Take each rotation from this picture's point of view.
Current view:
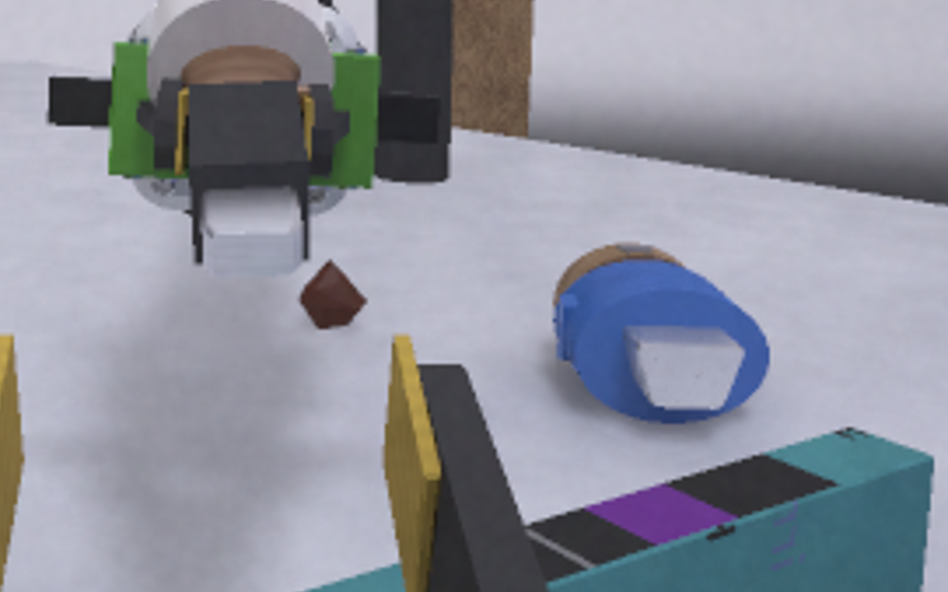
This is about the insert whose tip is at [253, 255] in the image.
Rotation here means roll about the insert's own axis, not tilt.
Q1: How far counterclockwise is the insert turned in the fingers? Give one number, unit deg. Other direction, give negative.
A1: 4
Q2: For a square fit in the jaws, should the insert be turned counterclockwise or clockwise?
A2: Clockwise
